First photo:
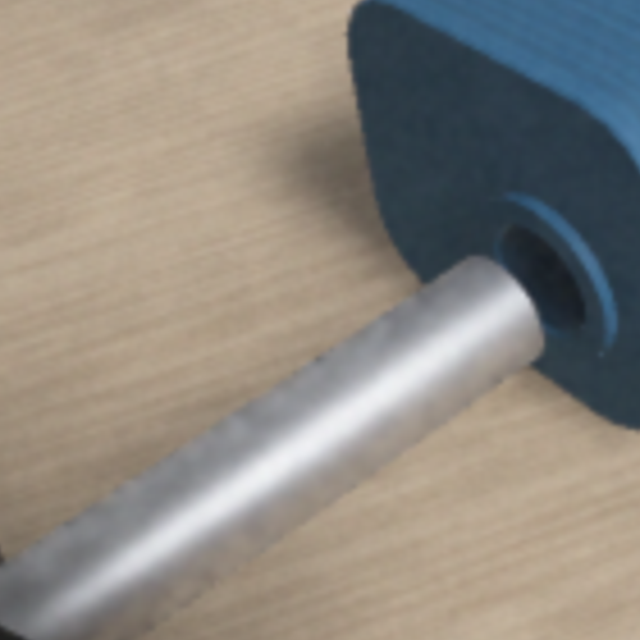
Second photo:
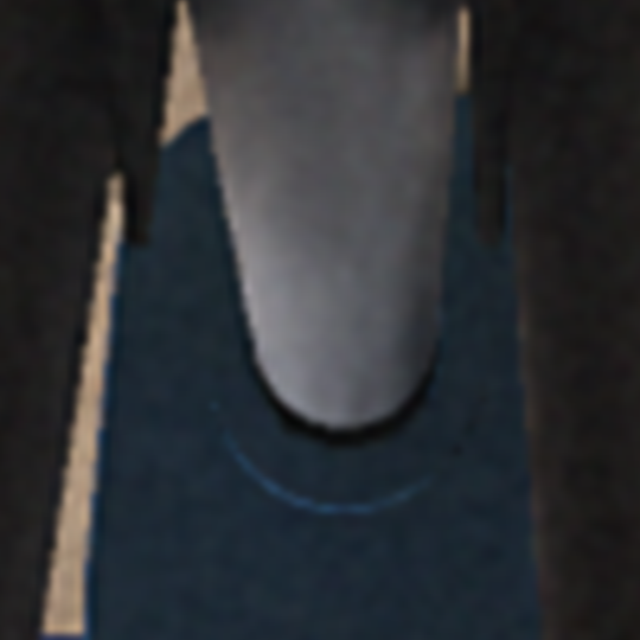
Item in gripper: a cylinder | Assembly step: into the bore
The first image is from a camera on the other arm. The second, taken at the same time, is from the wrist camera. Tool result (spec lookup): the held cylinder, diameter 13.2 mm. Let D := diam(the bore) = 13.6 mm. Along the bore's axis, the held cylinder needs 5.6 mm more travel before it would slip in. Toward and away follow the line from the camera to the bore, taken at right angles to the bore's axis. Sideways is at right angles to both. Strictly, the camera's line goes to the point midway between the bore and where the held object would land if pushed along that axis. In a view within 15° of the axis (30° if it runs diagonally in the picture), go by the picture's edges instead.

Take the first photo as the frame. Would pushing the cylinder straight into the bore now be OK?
Yes. It's lined up and straight, so guide it straight in.
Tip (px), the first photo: [501, 308]
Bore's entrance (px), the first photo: [539, 282]
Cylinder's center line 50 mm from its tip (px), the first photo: [113, 572]
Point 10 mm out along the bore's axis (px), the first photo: [471, 330]
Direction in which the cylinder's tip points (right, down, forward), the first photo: [0.75, -0.48, 0.44]
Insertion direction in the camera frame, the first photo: [0.75, -0.49, 0.44]
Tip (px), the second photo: [345, 319]
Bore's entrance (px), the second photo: [346, 340]
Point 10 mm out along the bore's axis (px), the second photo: [344, 301]
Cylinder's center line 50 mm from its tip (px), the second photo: [328, 44]
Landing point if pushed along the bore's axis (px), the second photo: [346, 341]
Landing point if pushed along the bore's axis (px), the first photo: [538, 282]
